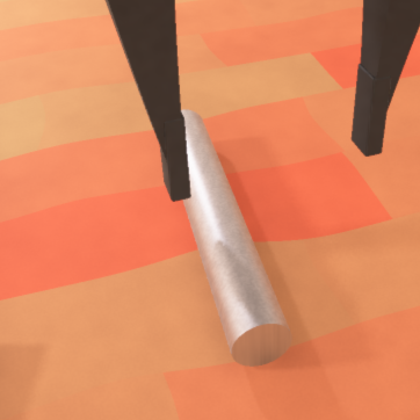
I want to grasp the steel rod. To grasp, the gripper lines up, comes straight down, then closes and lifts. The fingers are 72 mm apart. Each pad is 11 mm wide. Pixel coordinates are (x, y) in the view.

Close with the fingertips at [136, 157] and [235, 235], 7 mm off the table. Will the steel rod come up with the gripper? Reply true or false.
false
